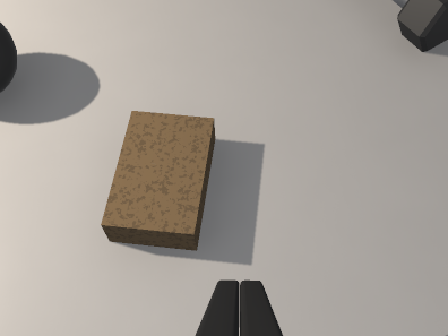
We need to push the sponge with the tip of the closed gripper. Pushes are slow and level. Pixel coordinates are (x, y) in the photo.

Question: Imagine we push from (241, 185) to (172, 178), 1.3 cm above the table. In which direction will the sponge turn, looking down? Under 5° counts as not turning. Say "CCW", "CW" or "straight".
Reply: straight
